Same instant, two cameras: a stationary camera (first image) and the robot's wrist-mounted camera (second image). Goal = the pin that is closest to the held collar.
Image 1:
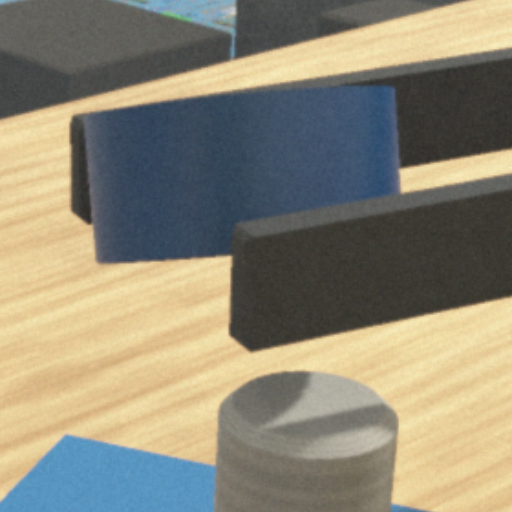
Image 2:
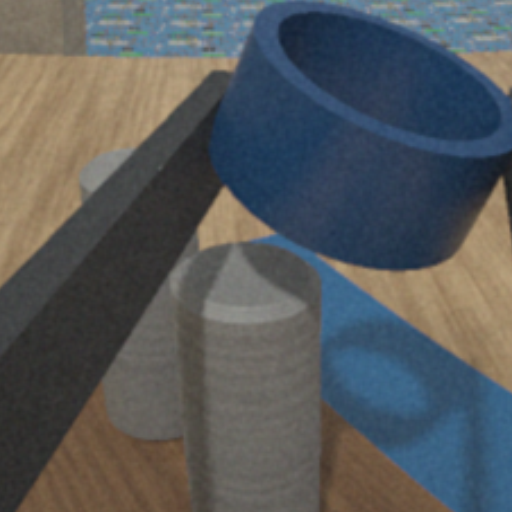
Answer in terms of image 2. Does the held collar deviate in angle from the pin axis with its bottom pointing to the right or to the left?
Left
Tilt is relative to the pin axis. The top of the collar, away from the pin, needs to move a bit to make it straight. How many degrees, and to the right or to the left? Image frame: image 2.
20° to the left
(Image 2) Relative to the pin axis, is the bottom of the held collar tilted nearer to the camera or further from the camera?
Further
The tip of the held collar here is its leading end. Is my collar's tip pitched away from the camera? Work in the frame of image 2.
Yes.
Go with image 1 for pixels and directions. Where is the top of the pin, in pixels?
(308, 403)
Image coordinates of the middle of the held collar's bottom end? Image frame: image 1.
(248, 251)
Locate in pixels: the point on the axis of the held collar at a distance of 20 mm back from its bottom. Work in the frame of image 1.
(237, 108)
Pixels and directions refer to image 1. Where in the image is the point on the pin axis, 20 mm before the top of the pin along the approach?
(318, 270)
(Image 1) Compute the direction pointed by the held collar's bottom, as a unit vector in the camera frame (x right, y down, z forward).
[0.08, 0.99, 0.10]
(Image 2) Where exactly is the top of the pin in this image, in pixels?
(245, 272)
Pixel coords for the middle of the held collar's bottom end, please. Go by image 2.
(339, 180)
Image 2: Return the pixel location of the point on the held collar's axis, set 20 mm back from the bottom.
(390, 75)
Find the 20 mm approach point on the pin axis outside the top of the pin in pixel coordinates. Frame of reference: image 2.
(243, 164)
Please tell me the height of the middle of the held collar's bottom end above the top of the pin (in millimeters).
17.7 mm
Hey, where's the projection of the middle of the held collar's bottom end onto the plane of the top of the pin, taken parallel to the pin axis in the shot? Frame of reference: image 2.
(337, 274)
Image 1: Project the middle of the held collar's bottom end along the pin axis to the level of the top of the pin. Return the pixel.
(242, 364)
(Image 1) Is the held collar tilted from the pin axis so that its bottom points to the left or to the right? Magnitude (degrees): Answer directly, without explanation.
Right, 7°
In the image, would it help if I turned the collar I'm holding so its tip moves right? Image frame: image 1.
No
